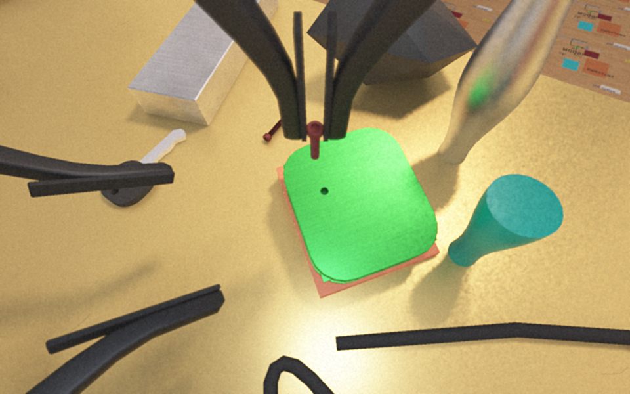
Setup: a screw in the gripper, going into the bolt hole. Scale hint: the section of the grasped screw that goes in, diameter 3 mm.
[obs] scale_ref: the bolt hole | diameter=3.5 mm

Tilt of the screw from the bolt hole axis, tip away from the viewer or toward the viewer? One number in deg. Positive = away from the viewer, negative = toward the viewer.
0
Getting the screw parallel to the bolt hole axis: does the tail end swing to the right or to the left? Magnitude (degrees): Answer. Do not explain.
0°
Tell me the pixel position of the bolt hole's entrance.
(324, 191)
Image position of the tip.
(314, 156)
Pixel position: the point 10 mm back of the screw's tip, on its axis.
(314, 140)
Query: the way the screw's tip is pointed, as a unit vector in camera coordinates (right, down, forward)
[0.00, 0.34, 0.94]
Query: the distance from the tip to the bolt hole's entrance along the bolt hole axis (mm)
29
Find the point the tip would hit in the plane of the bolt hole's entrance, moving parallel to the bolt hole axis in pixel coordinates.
(314, 189)
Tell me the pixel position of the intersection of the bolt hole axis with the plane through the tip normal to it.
(327, 158)
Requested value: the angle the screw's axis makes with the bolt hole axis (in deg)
0
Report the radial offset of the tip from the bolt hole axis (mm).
4
